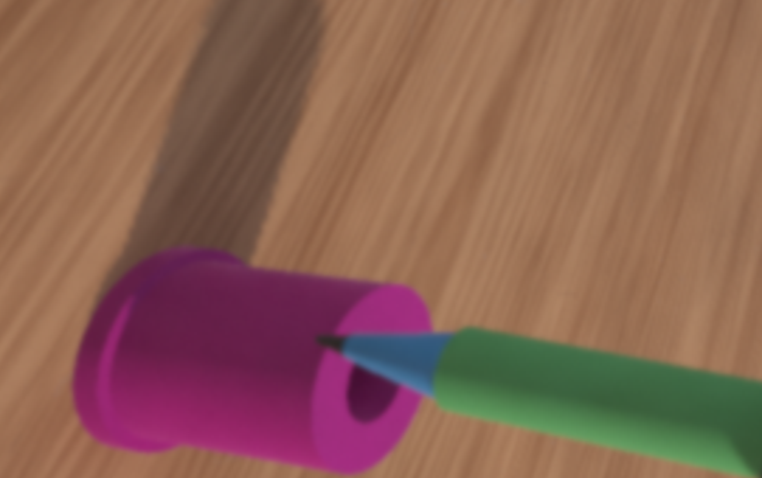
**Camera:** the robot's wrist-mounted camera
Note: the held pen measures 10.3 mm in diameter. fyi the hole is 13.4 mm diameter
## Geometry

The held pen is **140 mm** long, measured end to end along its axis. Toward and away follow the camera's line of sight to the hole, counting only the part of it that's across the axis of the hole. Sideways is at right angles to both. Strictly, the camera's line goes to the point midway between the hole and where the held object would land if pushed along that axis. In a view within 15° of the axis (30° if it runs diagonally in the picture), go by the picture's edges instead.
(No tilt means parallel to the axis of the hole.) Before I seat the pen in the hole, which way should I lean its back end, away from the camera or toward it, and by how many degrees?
Away from the camera, by 2 degrees.
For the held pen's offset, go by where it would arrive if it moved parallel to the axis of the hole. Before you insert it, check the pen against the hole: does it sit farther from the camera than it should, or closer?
Closer
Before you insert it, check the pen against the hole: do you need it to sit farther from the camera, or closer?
Farther
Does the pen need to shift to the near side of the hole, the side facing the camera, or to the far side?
far
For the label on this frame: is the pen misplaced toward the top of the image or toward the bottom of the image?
Top
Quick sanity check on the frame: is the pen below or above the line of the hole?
Above
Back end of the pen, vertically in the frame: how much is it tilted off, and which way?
3°, down
